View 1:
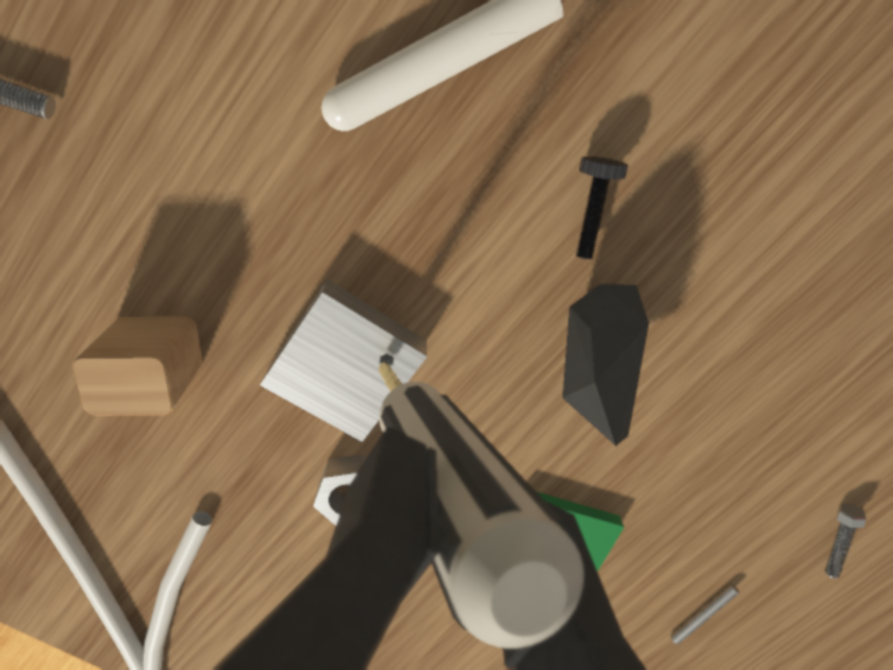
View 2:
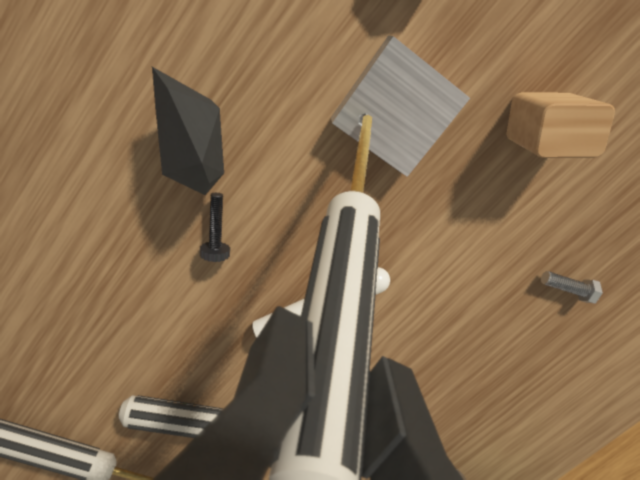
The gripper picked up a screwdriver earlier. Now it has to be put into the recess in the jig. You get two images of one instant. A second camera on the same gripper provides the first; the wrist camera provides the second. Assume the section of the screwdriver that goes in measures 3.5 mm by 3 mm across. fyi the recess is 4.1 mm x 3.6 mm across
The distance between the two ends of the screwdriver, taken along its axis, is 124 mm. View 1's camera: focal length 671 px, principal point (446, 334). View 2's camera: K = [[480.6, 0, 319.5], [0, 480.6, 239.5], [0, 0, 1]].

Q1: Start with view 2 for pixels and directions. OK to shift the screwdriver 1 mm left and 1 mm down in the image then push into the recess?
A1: No. Tilt the screwdriver's rear end 10° right and 17° up in the image, pivoting on its tip. Turn it 5° clockwise, as seen from its rear end. Then make that move, and slide it straight in.
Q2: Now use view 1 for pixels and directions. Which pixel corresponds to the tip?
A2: (384, 368)
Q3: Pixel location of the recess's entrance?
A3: (386, 360)
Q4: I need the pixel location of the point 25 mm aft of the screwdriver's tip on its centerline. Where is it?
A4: (395, 386)
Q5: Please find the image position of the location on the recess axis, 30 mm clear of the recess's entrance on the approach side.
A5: (380, 417)
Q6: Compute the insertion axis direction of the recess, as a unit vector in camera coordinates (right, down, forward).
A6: [-0.03, -0.42, 0.91]
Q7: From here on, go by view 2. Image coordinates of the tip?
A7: (367, 118)
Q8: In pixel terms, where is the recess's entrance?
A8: (364, 120)
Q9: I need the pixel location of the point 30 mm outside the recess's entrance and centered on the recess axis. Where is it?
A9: (376, 139)
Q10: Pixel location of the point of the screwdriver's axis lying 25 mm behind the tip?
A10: (361, 157)
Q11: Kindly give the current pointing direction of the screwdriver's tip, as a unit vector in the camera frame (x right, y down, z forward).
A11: [0.14, -0.65, 0.74]
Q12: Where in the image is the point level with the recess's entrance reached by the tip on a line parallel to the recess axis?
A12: (366, 117)
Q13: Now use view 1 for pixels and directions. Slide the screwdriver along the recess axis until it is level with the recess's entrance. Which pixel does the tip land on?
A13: (384, 363)
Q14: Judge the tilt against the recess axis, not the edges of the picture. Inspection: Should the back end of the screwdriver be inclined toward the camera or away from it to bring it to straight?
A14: The back end should be inclined 18° away from the camera.
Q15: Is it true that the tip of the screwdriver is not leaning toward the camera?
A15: Yes
